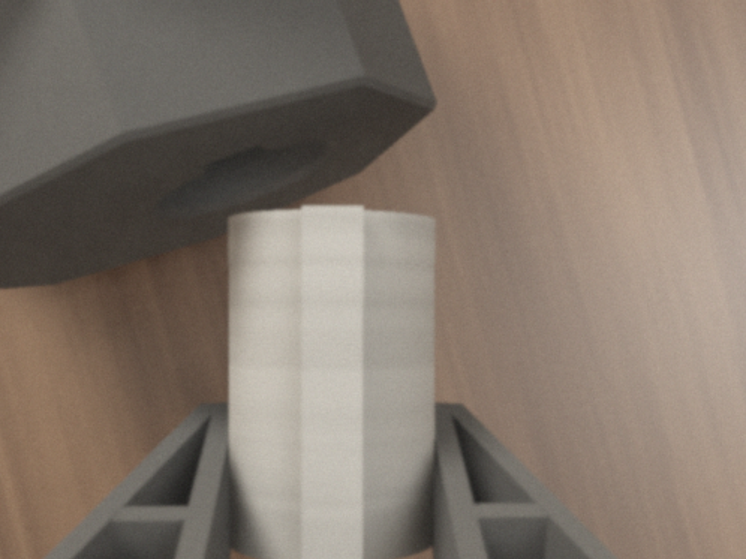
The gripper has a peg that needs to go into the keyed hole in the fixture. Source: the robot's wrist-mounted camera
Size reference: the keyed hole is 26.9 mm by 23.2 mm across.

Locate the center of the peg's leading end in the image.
(332, 220)
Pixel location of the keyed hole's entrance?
(246, 181)
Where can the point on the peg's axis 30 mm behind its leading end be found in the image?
(332, 489)
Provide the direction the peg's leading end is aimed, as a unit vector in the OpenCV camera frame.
[0.00, -1.00, -0.04]
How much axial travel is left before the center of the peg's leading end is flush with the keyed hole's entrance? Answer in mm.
11.1 mm
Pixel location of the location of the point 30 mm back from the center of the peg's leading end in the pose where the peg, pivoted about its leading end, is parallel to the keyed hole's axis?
(428, 474)
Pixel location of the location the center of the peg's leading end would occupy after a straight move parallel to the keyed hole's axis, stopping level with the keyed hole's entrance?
(297, 126)
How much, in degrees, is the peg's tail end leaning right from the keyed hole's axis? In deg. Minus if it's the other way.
-20.6
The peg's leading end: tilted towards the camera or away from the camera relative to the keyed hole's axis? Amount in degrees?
Towards, 3.7°
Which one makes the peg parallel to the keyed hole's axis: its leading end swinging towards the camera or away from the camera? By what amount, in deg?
Away, 3.7°
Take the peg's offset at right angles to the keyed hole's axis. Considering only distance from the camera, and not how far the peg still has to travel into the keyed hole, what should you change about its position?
Move it farther from the camera
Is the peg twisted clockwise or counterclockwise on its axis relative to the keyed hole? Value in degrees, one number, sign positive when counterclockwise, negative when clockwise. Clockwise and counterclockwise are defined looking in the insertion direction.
-0.5
